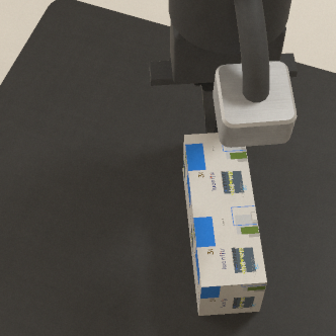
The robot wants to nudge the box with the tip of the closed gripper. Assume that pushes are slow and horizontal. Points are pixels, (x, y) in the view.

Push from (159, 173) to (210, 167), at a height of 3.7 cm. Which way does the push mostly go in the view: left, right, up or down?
right

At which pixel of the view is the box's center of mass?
(221, 221)

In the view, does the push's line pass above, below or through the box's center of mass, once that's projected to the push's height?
Above it

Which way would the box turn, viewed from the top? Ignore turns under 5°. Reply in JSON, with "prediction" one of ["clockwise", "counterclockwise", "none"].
{"prediction": "clockwise"}
